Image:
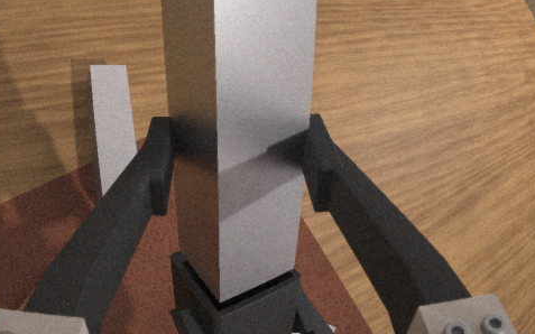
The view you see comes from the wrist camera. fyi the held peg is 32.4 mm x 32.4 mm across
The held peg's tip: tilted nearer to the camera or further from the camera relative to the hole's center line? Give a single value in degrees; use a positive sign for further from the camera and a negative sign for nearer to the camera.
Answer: 0
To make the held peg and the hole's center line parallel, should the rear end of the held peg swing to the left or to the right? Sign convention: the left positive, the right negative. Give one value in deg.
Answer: 0
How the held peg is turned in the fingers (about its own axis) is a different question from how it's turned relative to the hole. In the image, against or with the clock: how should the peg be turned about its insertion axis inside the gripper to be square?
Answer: with the clock
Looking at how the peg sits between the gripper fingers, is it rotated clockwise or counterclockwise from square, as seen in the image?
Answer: Counterclockwise
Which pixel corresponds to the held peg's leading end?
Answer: (235, 259)
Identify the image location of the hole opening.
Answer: (234, 266)
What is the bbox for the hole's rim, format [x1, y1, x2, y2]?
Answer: [177, 228, 294, 311]
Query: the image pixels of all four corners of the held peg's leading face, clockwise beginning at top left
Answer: (179, 249), (247, 223), (293, 268), (219, 302)
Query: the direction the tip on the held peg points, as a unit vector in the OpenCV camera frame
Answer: [0.04, 0.91, 0.42]
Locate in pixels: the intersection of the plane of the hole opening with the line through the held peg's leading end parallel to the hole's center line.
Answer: (235, 267)
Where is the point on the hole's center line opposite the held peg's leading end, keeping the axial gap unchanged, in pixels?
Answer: (234, 258)
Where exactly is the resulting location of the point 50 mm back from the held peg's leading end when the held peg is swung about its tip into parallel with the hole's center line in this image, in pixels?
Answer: (236, 150)
